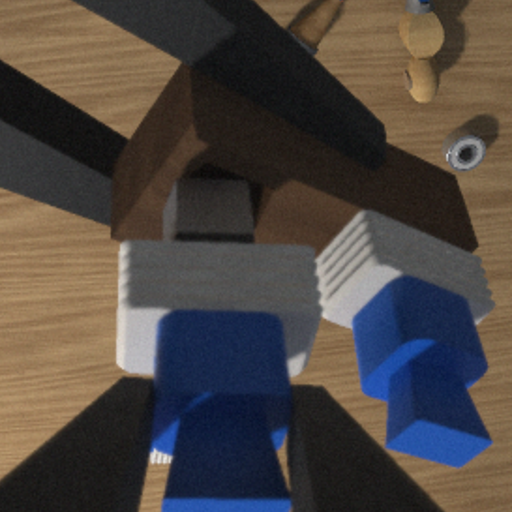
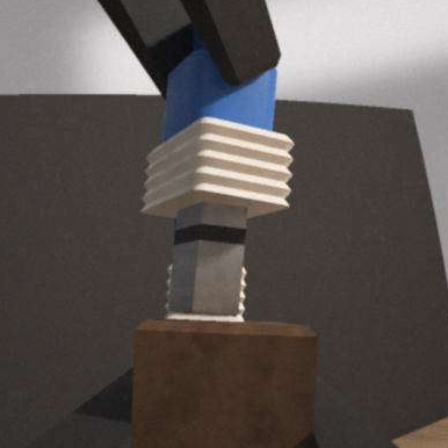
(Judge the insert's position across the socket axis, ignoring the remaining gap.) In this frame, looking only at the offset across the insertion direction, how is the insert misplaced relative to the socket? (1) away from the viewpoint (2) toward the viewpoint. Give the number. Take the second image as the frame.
2

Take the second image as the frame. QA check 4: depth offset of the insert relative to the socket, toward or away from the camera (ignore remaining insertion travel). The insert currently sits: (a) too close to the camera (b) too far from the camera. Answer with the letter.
a

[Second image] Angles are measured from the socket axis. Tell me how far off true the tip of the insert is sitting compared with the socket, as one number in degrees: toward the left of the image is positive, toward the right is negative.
3°

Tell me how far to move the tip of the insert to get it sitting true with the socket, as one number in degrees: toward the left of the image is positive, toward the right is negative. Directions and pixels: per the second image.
-3°

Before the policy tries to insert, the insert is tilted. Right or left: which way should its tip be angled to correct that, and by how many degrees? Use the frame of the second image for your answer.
Right, 3 degrees
